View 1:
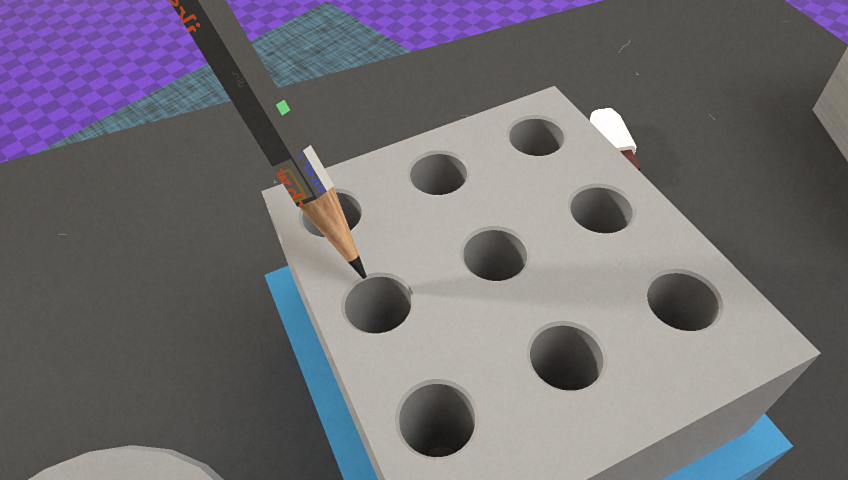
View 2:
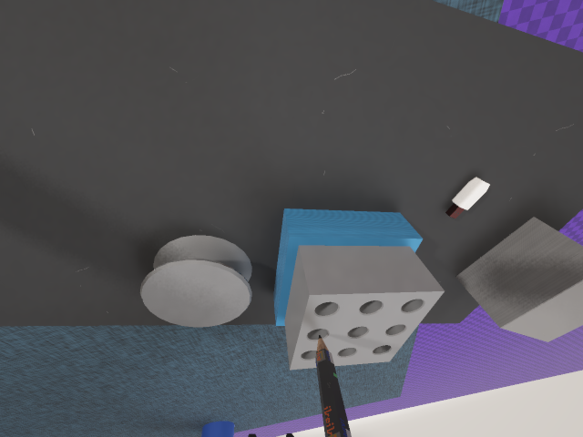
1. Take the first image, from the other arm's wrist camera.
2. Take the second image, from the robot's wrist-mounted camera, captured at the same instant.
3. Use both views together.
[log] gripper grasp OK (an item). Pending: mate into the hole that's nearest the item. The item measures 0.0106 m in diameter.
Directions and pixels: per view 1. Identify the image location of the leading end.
(364, 277)

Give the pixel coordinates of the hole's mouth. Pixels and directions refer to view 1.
(377, 302)

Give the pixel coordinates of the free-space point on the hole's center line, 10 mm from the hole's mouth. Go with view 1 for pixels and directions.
(372, 277)

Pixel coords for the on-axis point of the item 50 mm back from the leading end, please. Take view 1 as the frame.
(248, 83)

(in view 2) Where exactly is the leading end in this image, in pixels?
(319, 335)

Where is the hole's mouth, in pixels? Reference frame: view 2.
(317, 335)

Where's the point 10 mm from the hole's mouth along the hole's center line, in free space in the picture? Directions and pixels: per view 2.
(320, 349)

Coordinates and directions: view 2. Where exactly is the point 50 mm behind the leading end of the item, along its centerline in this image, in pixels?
(329, 391)

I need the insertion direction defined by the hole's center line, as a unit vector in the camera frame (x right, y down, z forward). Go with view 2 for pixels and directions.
[-0.12, -0.58, 0.80]

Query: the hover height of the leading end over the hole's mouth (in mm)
3.3 mm

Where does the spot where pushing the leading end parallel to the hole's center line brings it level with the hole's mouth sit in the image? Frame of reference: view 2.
(318, 331)

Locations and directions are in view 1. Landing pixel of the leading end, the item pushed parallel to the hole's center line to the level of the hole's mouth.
(366, 285)

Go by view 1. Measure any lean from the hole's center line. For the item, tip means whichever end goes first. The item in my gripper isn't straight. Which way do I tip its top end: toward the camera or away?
Toward the camera.

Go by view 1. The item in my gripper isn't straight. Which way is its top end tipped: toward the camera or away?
Away from the camera.

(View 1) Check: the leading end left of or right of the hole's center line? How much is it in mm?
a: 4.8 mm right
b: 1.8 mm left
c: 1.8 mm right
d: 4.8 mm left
b

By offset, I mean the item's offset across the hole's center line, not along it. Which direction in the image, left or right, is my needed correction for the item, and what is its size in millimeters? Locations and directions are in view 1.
Right, 1.8 mm

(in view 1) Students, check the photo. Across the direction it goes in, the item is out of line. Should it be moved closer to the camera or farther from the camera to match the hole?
Closer

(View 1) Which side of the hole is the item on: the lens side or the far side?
the far side

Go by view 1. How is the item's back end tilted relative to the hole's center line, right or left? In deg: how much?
Left, 18 degrees

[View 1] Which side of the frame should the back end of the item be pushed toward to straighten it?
Right

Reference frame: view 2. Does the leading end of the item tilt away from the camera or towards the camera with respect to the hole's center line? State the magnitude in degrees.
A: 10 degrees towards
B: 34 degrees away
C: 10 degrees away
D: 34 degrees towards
B

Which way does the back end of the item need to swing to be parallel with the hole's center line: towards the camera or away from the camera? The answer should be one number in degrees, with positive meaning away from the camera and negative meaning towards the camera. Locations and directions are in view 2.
34
